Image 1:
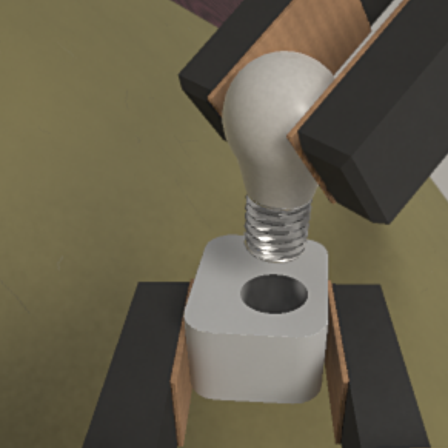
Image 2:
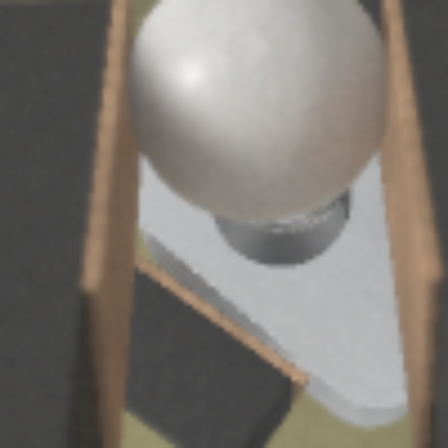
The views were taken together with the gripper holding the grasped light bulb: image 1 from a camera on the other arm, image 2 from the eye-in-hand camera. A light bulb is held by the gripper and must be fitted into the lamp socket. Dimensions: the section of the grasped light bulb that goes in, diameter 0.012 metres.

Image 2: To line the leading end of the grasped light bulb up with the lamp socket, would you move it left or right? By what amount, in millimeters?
left, 0.3 mm

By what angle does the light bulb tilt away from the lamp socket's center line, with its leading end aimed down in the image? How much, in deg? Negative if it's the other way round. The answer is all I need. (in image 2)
0

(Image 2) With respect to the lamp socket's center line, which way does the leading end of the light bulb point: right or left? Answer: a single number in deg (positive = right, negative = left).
5
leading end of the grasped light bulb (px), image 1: (275, 246)
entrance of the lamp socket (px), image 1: (274, 293)
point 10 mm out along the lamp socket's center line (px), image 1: (275, 250)
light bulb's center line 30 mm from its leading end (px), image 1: (288, 87)
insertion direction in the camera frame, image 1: [-0.05, 0.80, 0.60]
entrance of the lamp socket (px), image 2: (281, 197)
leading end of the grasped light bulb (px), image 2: (284, 171)
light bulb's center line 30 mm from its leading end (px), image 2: (252, 69)
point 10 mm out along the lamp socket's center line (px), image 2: (281, 171)
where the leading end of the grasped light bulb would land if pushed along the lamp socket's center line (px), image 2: (283, 198)
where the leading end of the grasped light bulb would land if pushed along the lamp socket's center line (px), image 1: (274, 292)

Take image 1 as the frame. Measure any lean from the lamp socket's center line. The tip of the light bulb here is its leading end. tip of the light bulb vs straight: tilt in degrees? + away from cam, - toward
+4°

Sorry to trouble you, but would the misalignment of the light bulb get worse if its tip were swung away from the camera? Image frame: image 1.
Yes
